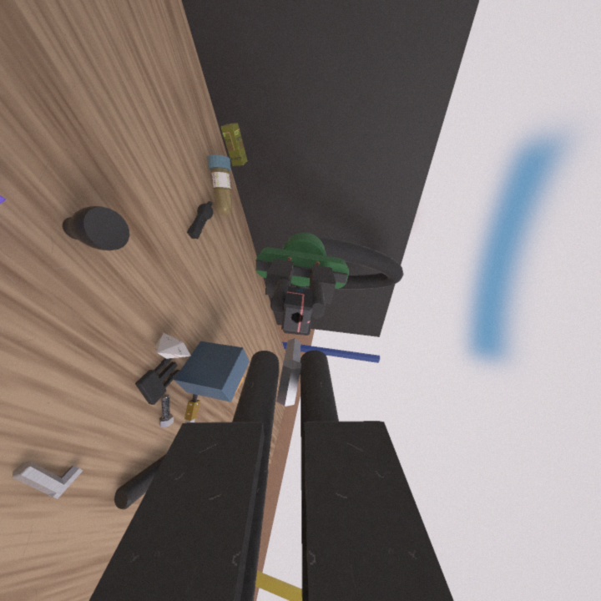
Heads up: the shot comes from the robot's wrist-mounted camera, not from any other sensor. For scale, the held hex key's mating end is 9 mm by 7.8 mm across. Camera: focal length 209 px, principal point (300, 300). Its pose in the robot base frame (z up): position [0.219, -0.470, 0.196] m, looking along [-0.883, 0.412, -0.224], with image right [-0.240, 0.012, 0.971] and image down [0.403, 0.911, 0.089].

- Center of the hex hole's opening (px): (296, 317)
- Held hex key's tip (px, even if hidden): (293, 344)
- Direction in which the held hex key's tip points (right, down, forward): [0.01, -0.14, 0.99]
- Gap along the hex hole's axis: 29.9 mm
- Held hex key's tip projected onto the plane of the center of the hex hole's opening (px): (296, 317)
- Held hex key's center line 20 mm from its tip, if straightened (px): (290, 370)

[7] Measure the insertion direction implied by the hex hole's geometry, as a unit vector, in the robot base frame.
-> [-0.98, -0.06, -0.19]

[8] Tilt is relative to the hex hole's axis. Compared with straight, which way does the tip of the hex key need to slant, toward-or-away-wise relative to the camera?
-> Toward the camera

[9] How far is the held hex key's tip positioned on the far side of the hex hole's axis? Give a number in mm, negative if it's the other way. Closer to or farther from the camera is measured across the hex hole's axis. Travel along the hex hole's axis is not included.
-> 0.1

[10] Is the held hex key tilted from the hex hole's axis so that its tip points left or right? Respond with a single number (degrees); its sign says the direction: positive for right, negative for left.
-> 0

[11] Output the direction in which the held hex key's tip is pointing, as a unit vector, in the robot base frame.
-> [-0.93, 0.28, -0.23]
